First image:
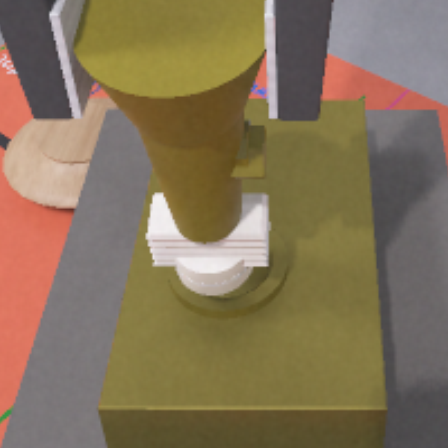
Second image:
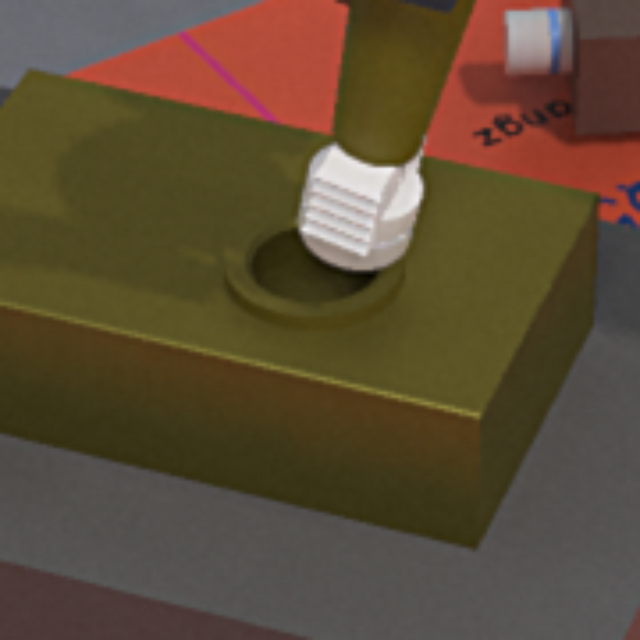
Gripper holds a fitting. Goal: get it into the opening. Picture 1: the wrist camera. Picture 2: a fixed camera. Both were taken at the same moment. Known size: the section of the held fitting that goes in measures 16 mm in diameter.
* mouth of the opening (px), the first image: x=227, y=260
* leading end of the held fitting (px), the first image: x=215, y=260
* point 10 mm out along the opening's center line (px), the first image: x=225, y=228
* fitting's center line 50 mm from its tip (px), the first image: x=189, y=106
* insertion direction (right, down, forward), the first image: [-0.01, 0.82, 0.58]
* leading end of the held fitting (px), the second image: x=352, y=232
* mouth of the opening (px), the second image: x=314, y=259
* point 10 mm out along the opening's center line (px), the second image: x=313, y=203
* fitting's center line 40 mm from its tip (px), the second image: x=408, y=11
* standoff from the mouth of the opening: 0.76 cm
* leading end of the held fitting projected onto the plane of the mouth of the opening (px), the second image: x=352, y=275
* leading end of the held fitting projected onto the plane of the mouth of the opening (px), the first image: x=218, y=284
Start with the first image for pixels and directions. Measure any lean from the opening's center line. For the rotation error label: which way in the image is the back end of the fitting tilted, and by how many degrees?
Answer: Left, 2°
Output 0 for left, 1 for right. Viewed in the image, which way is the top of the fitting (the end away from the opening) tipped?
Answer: 0
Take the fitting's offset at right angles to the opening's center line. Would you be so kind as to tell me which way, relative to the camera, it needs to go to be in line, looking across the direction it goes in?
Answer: Away from the camera
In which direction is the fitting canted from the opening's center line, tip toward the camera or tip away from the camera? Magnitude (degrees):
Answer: away, 11°
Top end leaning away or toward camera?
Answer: toward
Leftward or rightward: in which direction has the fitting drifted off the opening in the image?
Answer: Leftward
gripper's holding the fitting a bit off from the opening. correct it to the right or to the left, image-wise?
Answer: to the right
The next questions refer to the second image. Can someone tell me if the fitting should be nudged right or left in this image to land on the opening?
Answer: It should be nudged left.
